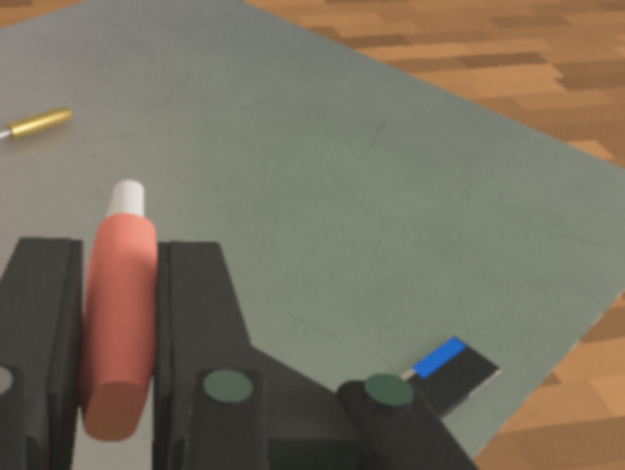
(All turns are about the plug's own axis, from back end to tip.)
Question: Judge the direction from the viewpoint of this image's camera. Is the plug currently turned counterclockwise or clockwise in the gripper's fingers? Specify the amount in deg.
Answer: 11° clockwise
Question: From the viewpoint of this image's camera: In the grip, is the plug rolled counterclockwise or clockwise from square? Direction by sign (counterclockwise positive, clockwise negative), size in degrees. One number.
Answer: -11
